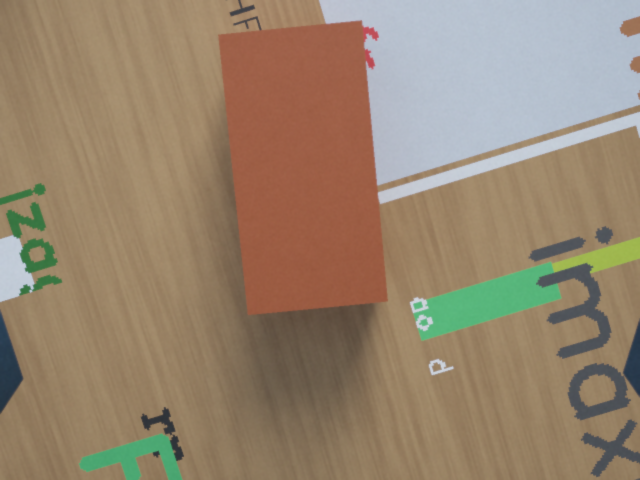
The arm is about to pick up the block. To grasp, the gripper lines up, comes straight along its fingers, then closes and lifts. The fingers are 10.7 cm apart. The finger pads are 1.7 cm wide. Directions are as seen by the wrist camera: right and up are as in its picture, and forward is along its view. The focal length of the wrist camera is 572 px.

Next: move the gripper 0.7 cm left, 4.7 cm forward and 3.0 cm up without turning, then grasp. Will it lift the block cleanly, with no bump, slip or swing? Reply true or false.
false
